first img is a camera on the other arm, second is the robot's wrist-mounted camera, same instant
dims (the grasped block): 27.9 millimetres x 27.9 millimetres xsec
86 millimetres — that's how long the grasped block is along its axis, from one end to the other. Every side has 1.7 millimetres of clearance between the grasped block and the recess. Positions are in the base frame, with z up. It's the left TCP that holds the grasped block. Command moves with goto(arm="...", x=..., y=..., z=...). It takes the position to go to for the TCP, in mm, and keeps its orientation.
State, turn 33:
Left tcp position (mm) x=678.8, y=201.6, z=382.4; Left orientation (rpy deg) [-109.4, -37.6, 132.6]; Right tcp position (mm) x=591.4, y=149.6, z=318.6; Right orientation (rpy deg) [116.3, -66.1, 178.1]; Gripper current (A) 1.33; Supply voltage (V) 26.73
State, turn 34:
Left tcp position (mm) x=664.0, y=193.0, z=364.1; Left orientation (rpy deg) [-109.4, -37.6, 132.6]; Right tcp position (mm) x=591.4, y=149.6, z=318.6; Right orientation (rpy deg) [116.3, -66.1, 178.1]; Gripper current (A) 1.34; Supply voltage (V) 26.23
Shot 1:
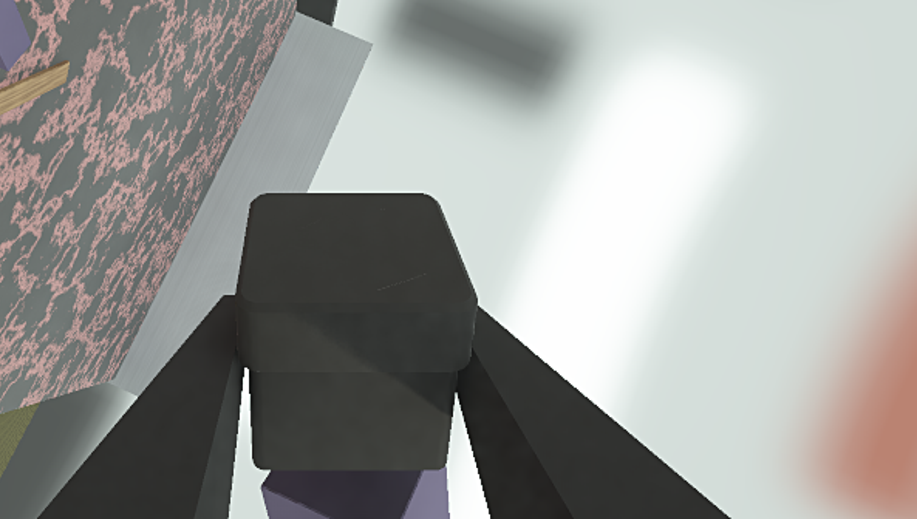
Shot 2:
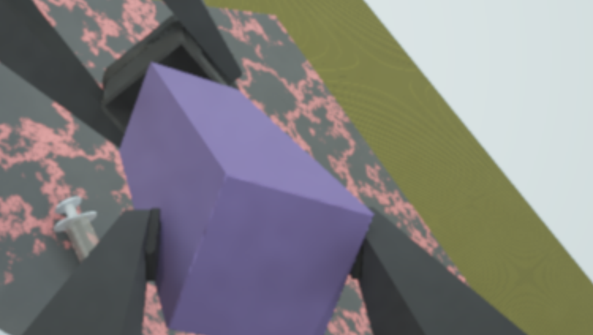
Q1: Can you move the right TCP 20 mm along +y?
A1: goto(arm="right", x=591.4, y=169.6, z=318.6)
